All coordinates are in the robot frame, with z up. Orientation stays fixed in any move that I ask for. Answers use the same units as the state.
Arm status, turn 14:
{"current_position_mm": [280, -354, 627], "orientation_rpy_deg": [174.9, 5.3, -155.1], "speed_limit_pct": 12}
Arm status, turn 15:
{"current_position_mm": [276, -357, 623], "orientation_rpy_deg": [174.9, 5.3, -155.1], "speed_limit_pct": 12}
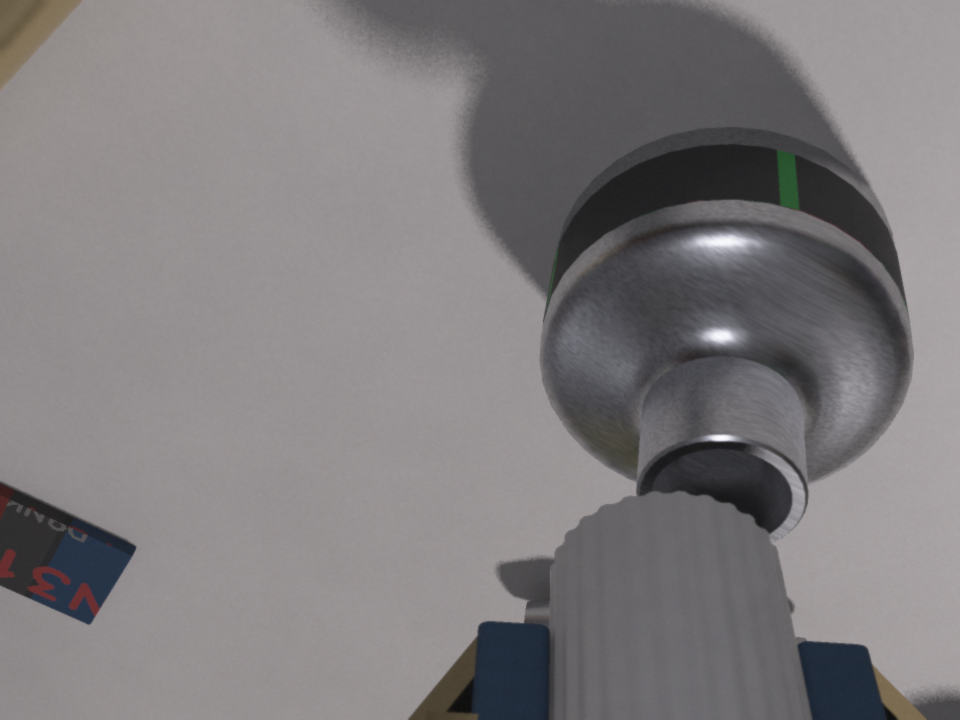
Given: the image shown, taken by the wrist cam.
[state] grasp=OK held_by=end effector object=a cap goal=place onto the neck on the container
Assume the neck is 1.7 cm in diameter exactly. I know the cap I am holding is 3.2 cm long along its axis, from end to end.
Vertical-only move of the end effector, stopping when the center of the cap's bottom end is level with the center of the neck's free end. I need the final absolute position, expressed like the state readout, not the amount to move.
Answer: [276, -357, 614]

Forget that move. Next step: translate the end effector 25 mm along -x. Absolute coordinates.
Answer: [251, -357, 623]
